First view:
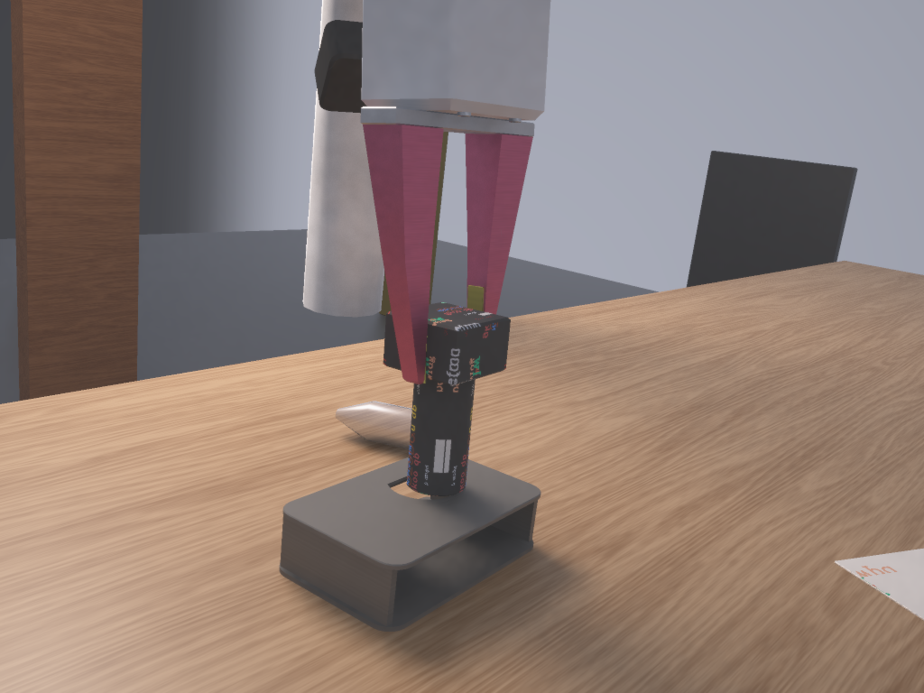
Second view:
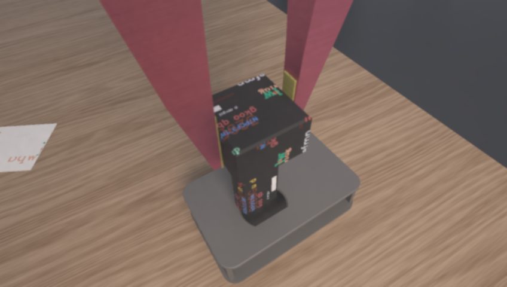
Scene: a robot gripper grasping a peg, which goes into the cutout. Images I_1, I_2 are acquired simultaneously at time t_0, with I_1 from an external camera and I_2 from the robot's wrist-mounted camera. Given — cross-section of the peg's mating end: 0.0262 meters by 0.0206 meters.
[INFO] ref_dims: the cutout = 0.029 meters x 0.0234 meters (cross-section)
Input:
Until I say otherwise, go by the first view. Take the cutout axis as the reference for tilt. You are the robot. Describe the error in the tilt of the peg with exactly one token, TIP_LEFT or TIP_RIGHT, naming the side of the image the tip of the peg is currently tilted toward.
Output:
TIP_RIGHT
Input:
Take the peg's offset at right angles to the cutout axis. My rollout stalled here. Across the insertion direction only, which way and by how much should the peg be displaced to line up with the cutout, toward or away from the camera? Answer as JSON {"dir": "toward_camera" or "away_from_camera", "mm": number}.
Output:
{"dir": "away_from_camera", "mm": 2.3}
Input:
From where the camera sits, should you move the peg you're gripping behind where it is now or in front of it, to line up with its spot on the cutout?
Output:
Behind
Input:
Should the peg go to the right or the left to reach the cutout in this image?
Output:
The left
